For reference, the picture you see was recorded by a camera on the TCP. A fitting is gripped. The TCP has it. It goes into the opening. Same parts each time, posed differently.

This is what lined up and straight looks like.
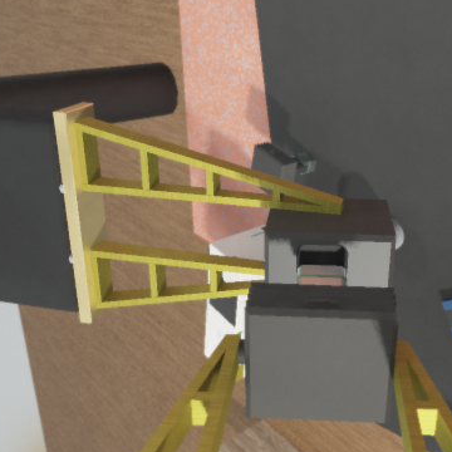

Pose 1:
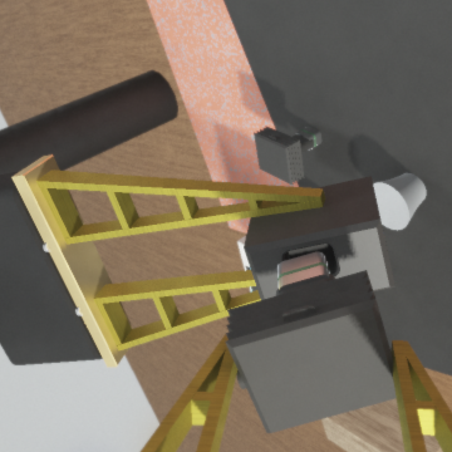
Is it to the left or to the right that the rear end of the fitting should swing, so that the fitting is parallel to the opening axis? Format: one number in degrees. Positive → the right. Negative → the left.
-6.1

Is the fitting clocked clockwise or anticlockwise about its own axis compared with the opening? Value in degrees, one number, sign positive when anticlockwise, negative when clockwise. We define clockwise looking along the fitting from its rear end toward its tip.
1.9

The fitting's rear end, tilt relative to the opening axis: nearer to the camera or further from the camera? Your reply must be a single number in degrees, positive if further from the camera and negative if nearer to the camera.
1.2
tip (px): (303, 270)
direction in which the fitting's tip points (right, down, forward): [-0.09, -0.44, 0.89]

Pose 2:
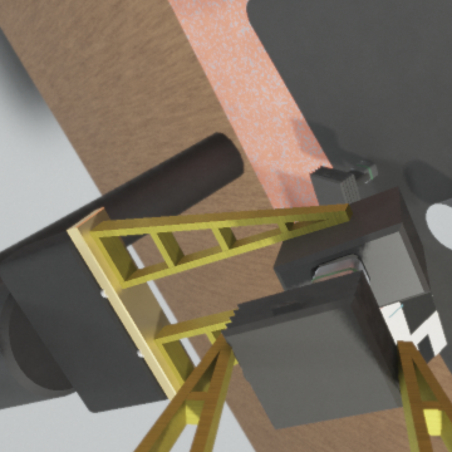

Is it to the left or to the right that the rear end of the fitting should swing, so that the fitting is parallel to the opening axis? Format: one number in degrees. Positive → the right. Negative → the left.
6.4

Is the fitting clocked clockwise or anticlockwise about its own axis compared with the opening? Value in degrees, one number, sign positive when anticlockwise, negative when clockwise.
0.1

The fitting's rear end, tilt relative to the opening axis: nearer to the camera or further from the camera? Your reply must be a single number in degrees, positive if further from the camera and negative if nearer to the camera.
3.6
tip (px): (343, 276)
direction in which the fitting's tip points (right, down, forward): [0.22, -0.38, 0.90]

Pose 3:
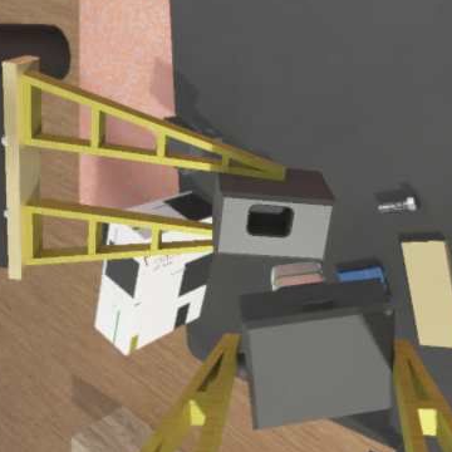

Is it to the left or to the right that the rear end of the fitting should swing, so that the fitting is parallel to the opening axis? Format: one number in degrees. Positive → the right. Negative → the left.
0.0

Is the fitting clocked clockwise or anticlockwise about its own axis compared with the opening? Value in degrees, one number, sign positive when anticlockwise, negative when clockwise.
11.6

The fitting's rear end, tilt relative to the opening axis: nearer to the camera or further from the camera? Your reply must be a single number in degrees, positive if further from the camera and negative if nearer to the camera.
0.0
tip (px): (296, 278)
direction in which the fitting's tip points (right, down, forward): [-0.17, -0.37, 0.91]

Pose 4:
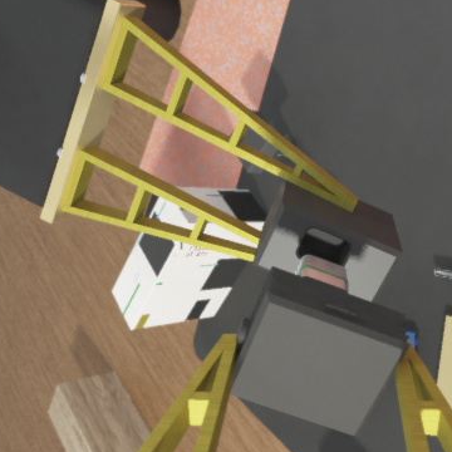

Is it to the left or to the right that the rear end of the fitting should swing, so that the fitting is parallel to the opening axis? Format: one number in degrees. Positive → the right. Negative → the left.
1.2

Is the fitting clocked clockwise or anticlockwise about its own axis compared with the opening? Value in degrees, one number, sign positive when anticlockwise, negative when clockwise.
2.8

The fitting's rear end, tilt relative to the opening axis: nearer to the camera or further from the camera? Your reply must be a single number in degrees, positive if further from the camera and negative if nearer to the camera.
3.6
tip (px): (320, 274)
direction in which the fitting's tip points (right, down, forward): [0.05, -0.40, 0.91]

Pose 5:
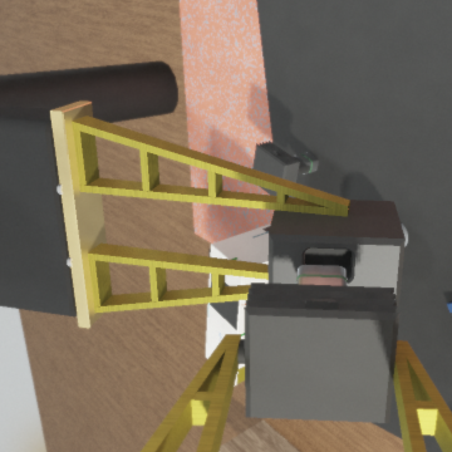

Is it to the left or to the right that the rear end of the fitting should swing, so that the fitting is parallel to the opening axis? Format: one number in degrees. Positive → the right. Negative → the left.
0.0

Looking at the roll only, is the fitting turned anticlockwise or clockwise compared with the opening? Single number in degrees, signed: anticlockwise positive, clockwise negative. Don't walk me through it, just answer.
0.0

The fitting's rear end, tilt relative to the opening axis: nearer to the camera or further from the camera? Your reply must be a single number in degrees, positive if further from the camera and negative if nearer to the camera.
0.0
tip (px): (321, 280)
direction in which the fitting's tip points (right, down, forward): [0.03, -0.35, 0.94]

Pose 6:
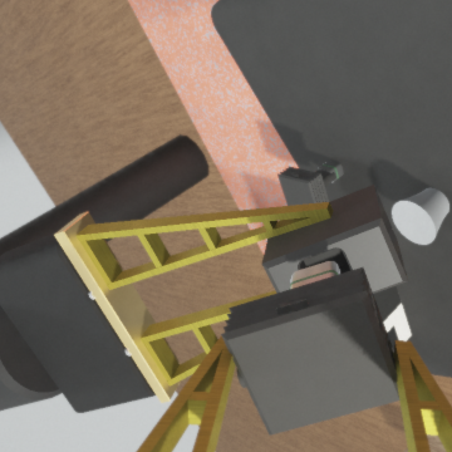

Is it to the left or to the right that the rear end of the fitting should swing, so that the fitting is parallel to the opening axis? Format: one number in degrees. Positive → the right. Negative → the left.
0.0

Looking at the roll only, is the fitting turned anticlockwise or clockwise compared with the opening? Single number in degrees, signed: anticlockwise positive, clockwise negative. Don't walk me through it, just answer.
-3.7

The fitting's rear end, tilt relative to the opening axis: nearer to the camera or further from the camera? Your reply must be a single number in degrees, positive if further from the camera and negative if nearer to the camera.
0.0
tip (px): (318, 280)
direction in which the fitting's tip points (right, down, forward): [0.03, -0.34, 0.94]

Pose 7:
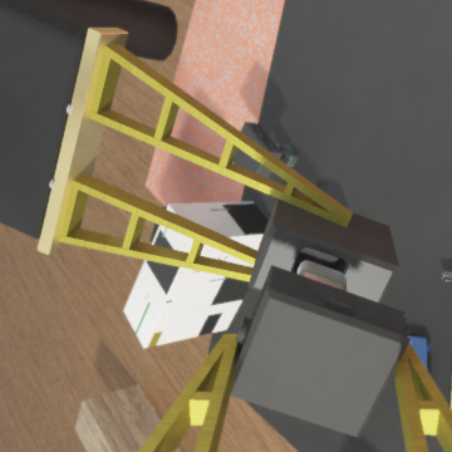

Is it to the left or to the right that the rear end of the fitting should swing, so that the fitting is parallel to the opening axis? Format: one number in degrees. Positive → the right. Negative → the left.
0.2

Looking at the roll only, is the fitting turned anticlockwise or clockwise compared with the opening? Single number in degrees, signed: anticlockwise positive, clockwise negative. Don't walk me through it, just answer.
0.0

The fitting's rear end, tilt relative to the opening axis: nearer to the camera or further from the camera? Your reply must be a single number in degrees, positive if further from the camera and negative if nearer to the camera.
-0.1
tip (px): (319, 280)
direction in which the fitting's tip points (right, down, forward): [0.03, -0.34, 0.94]
